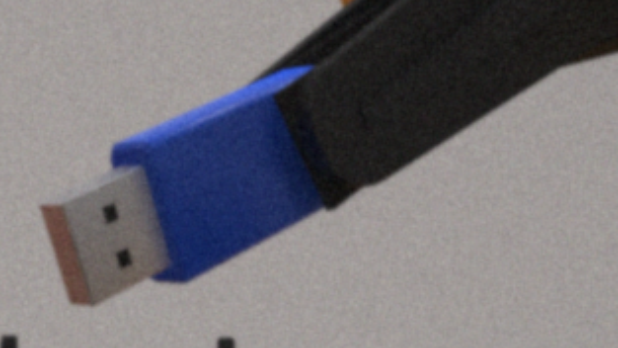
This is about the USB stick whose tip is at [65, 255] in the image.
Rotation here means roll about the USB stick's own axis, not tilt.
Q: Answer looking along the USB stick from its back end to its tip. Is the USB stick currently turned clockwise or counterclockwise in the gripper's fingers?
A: Counterclockwise
